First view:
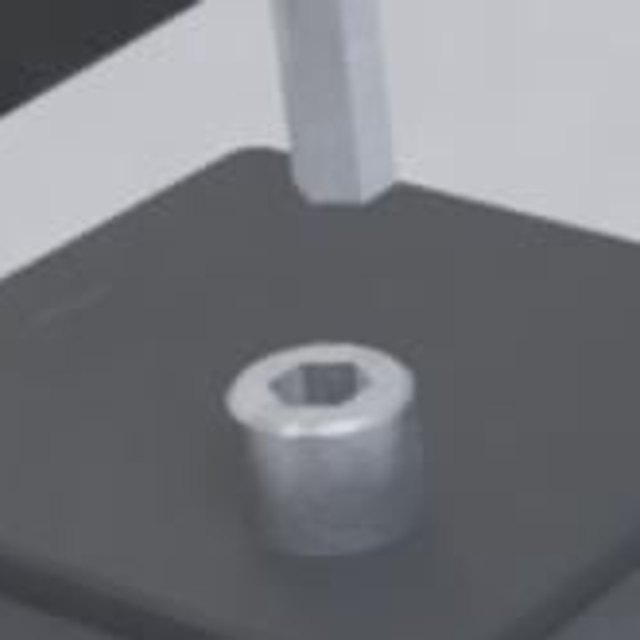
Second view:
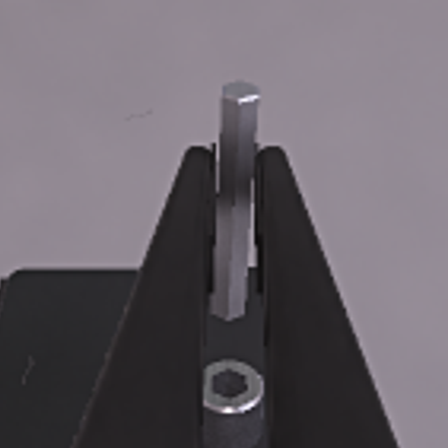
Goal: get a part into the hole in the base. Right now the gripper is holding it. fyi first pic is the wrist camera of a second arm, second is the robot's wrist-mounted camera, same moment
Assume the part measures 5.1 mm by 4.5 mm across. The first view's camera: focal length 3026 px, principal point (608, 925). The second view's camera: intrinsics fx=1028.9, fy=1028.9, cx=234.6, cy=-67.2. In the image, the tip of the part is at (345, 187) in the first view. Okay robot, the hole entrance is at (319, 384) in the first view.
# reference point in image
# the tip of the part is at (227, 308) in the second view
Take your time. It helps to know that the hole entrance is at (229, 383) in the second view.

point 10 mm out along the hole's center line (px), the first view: (298, 197)
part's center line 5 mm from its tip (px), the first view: (334, 92)
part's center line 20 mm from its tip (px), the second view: (234, 183)
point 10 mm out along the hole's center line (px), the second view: (230, 321)
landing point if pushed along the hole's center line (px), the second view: (226, 363)
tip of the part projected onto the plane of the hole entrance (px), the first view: (363, 352)
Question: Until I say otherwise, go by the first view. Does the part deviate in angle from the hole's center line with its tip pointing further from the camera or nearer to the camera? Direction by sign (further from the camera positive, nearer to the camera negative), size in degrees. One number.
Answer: 3
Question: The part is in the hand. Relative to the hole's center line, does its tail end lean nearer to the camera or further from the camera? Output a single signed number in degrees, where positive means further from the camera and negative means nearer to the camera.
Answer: -3
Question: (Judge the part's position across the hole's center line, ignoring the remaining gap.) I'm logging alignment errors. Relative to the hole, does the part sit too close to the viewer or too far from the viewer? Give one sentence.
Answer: It sits too far from the viewer.
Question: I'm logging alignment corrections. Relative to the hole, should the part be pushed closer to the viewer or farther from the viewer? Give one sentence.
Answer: It should be pushed closer to the viewer.
